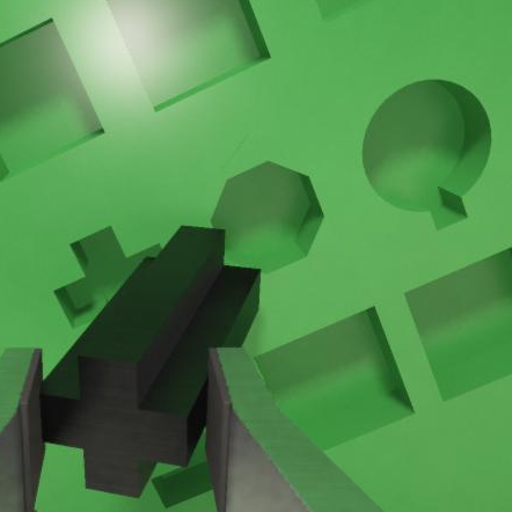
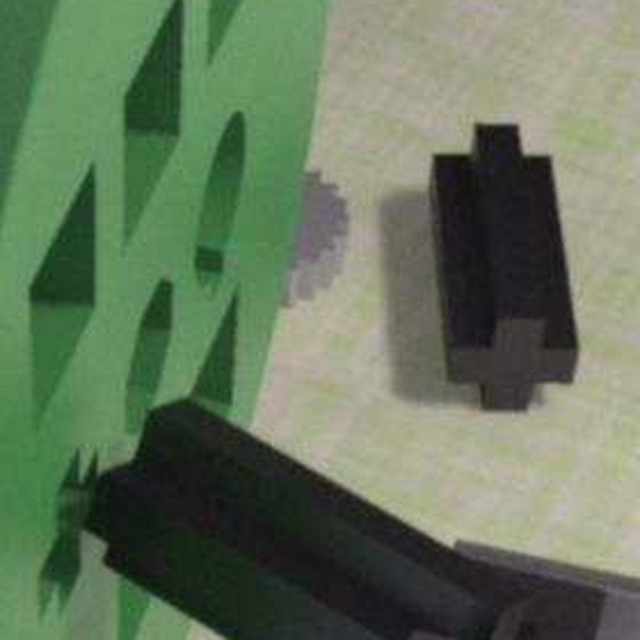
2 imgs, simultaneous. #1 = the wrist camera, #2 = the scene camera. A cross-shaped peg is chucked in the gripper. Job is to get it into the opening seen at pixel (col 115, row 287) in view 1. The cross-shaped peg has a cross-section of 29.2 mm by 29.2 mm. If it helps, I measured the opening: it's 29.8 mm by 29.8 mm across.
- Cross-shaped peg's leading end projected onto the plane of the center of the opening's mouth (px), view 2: [109, 472]
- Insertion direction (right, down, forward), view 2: [-0.95, -0.25, 0.16]
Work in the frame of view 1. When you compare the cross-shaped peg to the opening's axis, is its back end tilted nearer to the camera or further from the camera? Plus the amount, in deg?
6 deg further
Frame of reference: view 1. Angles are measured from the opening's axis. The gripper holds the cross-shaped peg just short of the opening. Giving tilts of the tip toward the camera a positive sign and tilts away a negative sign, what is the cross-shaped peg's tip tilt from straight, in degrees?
+6°
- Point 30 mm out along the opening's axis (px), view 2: [250, 579]
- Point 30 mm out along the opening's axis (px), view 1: [113, 323]
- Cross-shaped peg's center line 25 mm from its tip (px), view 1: [174, 326]
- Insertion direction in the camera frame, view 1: [-0.03, -0.35, 0.94]
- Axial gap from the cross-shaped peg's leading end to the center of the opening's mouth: 5.7 mm
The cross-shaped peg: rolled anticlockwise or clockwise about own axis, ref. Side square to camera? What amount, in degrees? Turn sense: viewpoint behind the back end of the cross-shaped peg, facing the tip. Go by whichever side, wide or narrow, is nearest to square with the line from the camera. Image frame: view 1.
28 deg anticlockwise
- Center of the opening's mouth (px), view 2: [69, 534]
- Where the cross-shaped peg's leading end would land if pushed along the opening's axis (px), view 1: [200, 276]
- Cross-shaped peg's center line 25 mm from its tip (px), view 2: [263, 551]
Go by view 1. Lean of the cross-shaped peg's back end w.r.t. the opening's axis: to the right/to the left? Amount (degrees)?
20 deg left
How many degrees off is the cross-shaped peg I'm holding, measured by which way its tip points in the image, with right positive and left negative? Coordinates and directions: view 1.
20°
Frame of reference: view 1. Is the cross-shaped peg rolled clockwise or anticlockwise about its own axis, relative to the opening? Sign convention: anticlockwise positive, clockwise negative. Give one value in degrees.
-25
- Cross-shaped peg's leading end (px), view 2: [142, 480]
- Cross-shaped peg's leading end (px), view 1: [202, 282]
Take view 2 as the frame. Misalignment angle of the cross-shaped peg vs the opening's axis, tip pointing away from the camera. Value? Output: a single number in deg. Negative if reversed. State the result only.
14
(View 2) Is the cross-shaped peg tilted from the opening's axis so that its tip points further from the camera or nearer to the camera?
Further
